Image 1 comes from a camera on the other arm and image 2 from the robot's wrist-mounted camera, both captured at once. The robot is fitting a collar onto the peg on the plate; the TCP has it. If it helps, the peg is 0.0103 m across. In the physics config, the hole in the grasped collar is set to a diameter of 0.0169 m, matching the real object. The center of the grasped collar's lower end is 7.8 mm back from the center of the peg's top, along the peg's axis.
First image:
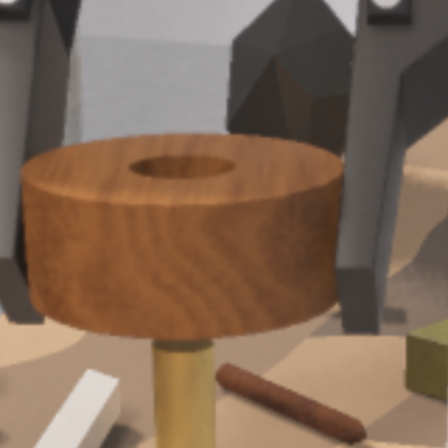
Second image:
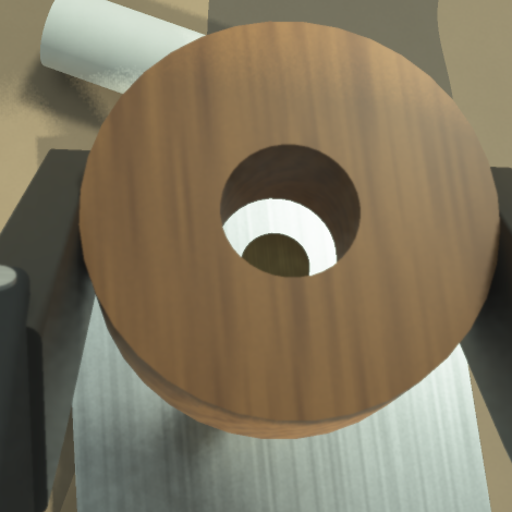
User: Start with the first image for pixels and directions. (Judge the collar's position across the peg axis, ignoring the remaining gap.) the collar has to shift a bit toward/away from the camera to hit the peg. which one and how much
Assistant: toward, 0.8 mm
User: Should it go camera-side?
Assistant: Yes.
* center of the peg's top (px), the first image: (182, 343)
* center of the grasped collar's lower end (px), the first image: (186, 294)
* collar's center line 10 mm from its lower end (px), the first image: (184, 230)
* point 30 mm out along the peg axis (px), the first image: (177, 151)
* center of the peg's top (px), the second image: (275, 266)
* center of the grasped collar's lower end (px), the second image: (275, 256)
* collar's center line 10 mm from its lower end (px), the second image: (282, 234)
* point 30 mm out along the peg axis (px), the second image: (297, 194)
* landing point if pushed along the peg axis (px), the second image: (270, 271)
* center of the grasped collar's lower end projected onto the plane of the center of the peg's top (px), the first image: (187, 341)
